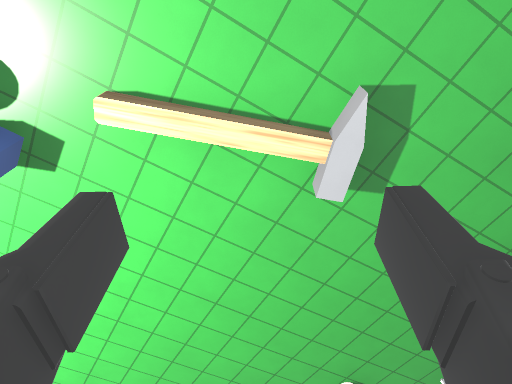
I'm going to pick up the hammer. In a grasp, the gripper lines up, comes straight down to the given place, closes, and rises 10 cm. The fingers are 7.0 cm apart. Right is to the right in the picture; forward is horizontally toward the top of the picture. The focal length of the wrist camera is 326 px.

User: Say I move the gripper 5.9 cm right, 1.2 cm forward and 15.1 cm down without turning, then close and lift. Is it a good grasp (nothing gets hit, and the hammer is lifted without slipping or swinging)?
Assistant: No.

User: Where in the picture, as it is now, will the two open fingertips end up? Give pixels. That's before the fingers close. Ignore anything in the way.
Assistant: (292, 69) and (401, 66)

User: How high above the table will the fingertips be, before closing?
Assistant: 1.5 cm

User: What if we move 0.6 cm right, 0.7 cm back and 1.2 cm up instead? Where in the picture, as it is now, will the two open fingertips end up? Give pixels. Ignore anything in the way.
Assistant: (132, 270) and (412, 267)

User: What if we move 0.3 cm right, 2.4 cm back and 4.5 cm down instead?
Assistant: (178, 203) and (341, 200)

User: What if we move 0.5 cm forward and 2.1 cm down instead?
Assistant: (142, 169) and (362, 165)

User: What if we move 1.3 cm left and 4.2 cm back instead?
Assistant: (110, 320) and (315, 319)

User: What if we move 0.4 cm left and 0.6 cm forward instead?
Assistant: (100, 200) and (366, 196)

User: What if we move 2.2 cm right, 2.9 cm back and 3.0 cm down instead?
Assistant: (219, 235) and (396, 232)

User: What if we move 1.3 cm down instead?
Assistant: (137, 196) and (366, 192)
